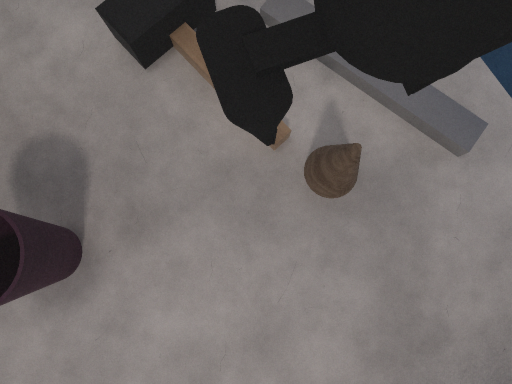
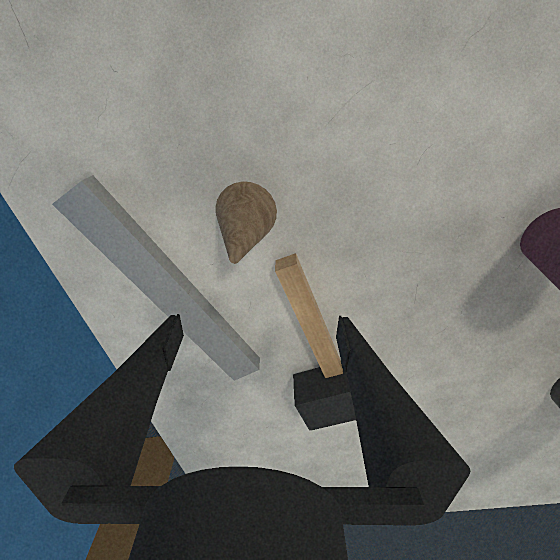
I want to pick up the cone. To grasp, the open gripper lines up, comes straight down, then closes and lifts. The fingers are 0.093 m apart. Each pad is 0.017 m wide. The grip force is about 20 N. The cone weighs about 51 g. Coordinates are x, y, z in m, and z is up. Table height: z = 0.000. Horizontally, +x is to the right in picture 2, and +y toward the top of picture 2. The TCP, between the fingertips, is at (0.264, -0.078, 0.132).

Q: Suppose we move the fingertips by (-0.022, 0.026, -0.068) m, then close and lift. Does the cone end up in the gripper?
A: Yes

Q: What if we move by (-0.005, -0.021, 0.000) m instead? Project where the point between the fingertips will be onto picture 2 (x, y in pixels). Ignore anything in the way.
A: (252, 351)

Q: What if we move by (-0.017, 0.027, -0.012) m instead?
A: (229, 275)
